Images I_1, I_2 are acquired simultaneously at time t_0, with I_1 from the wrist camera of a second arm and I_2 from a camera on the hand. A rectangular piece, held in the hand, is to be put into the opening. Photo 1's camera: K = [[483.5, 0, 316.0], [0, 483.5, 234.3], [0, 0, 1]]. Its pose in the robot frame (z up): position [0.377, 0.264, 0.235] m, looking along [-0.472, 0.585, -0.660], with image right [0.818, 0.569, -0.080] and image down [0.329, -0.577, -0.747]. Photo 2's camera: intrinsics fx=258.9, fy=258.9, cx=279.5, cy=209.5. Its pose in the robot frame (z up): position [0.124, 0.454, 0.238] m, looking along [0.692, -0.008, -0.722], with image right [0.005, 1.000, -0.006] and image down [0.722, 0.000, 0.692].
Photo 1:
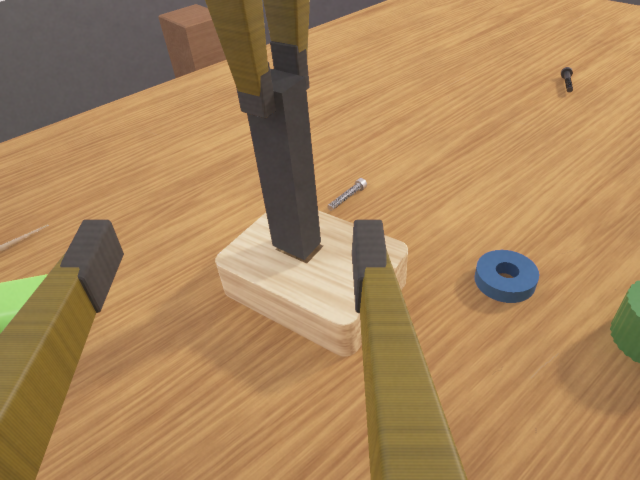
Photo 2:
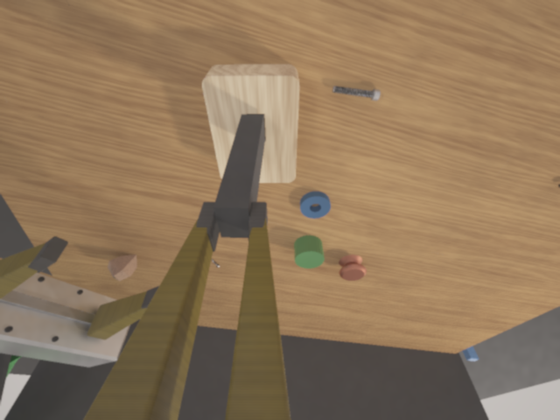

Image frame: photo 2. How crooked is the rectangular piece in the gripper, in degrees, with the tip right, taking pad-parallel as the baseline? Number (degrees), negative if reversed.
1

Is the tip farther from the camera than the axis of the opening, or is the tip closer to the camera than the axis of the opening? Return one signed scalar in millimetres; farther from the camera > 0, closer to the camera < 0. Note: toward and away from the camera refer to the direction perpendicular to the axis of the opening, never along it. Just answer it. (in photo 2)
-1.1

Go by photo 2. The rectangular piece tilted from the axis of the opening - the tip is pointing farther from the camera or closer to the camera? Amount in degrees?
1° closer

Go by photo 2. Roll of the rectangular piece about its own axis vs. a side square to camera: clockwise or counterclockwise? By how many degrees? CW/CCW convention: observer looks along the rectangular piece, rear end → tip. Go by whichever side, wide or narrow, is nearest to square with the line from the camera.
15° counterclockwise

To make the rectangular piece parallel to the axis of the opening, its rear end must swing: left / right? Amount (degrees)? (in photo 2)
1° right
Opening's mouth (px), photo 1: (299, 247)
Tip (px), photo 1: (296, 243)
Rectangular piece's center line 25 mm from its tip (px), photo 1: (292, 213)
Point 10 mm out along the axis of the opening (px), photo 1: (297, 235)
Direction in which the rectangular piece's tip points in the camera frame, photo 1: [0.08, 0.73, 0.68]
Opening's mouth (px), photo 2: (254, 128)
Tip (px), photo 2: (253, 128)
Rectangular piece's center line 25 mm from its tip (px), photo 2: (250, 143)
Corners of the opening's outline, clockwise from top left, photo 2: (242, 113), (264, 113), (265, 141), (245, 141)
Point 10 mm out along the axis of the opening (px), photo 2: (253, 133)
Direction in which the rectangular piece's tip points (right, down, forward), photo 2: [0.03, -0.71, 0.71]
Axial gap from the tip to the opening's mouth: 3.0 mm
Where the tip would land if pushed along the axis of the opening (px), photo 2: (253, 126)
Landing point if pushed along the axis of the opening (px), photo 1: (297, 247)
